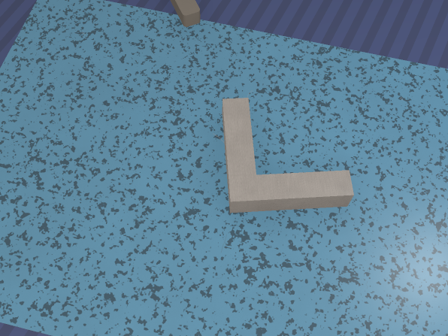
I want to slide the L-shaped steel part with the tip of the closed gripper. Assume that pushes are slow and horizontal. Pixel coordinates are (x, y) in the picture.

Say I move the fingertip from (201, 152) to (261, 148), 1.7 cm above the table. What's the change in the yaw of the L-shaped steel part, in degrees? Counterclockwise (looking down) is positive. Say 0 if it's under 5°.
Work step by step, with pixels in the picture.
In the picture, it goes mostly right.
The center of mass is at (266, 169).
The push's line passes above the center of mass.
Pushing right, above the center of mass, turns it clockwise.
Answer: -27
